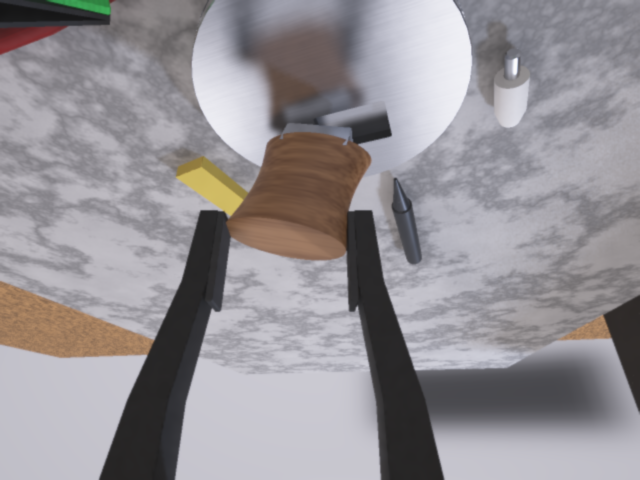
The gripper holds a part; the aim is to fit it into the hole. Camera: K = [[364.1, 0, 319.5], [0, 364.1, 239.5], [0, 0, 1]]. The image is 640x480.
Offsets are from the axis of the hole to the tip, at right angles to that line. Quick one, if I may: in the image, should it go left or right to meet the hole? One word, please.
right
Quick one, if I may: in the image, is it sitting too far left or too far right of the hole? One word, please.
left
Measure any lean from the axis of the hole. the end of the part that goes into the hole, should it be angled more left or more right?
left
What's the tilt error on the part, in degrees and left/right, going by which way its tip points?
15° right
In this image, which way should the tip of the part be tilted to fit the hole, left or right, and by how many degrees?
Left, 15 degrees
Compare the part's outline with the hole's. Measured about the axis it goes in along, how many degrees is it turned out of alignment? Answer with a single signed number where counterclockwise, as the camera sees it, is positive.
-11 degrees
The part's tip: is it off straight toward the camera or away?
Away, by 7°.
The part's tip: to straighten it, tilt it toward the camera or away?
Toward, by 7°.
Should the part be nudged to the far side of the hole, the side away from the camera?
No
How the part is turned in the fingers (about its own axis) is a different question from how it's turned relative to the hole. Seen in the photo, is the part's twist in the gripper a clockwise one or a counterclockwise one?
It's a counterclockwise twist.
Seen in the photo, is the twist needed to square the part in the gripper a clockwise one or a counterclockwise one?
It's a clockwise twist.
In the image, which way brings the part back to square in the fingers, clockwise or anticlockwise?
clockwise
